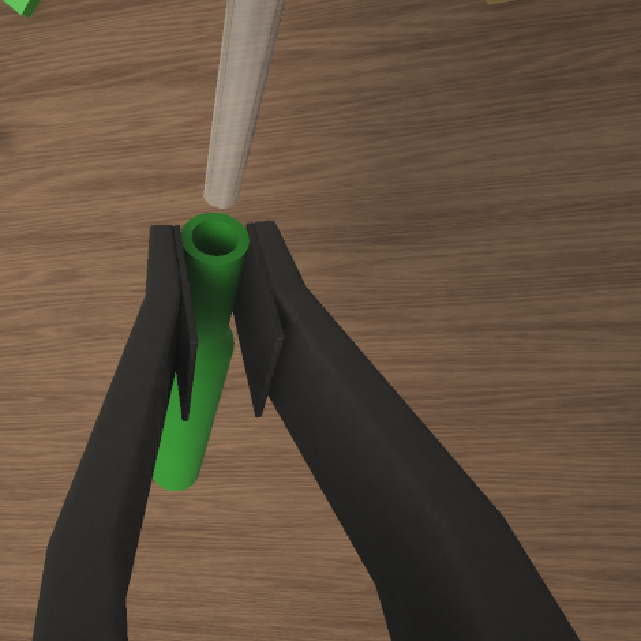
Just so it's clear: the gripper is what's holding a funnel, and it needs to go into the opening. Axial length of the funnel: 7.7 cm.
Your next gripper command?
It's lined up and straight, so guide it straight in.
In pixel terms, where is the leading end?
(221, 195)
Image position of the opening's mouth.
(215, 237)
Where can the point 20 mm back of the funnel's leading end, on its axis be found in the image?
(239, 95)
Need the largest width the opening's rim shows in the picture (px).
47 px
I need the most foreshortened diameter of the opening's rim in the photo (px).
36 px
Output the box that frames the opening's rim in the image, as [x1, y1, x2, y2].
[191, 220, 238, 256]
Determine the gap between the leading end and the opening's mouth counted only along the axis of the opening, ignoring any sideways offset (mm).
11.1 mm
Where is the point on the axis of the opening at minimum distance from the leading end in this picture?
(222, 194)
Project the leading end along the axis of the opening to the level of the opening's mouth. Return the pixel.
(213, 238)
